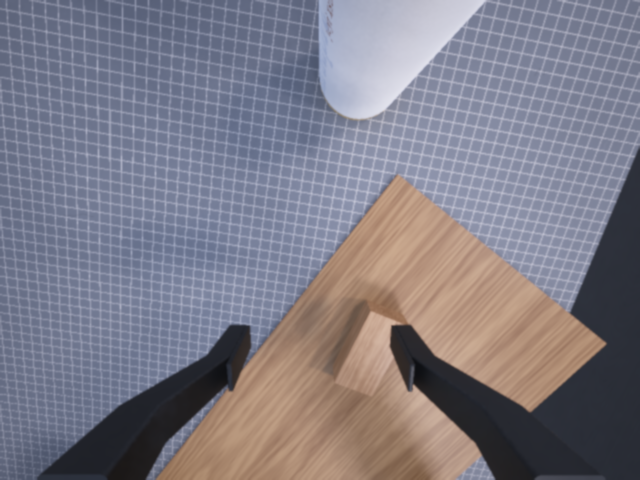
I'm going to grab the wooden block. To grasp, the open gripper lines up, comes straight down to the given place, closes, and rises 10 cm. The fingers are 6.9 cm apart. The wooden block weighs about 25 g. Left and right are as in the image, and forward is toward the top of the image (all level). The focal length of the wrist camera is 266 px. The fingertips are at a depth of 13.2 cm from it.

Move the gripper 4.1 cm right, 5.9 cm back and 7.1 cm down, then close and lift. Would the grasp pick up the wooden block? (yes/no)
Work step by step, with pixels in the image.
Open fingertips: (328, 350) and (413, 350)
Their height above the table: 0.7 cm
Way in: clear.
The fingers overlap it by 1.2 cm from their tips.
Width at the pads: 3.9 cm
Once gripped, the pads press on it about 15° from head-on.
Weight: about 25 g
Center of mass: (369, 347), 0.5 cm horizontally from the middle of where it's gripped
The pads can hold that.
Answer: yes
